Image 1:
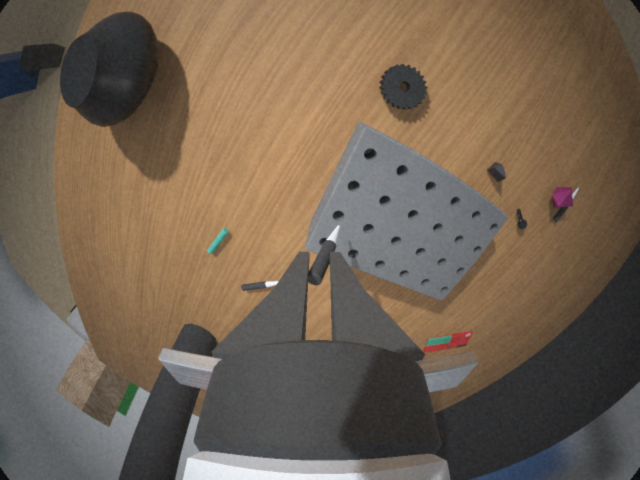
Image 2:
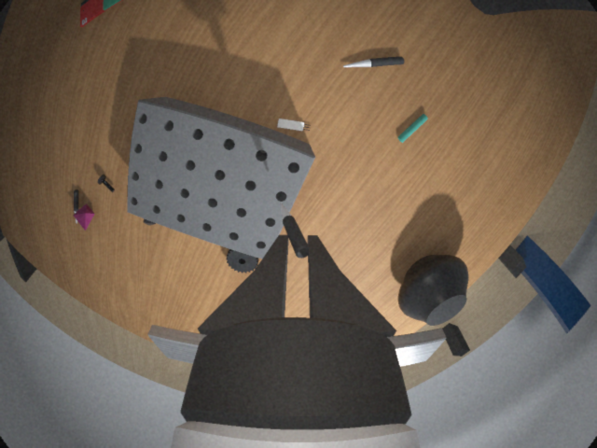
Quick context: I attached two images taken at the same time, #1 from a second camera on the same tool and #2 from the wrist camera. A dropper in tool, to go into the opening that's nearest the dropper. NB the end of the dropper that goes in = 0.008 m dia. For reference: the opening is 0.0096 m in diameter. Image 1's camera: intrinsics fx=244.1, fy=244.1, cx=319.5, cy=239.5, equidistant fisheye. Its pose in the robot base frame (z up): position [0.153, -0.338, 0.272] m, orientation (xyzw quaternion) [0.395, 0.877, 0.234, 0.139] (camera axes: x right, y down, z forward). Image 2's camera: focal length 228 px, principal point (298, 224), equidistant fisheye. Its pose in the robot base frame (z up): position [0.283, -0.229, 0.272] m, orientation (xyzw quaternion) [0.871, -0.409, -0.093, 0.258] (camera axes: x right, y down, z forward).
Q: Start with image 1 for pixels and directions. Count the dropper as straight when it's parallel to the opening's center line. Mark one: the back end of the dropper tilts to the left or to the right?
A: left

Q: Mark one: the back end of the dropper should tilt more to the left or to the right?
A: right

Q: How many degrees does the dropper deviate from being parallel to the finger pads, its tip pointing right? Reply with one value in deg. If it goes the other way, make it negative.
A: 16

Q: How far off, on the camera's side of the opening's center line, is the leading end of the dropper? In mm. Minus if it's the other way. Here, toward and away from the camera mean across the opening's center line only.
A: -1

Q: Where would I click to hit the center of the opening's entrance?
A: (338, 215)

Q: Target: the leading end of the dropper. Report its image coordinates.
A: (338, 226)

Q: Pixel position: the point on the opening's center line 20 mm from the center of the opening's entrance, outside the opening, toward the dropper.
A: (338, 227)

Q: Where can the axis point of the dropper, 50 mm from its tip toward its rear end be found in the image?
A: (321, 264)

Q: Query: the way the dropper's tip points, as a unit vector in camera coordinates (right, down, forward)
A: [0.27, -0.50, 0.82]

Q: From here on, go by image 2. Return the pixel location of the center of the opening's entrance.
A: (281, 196)

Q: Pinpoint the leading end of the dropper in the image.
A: (280, 203)

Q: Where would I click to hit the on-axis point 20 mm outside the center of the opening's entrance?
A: (280, 207)

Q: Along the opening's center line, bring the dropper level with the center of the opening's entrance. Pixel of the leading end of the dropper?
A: (280, 195)

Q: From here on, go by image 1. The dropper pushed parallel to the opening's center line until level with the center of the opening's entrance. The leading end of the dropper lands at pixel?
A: (338, 217)
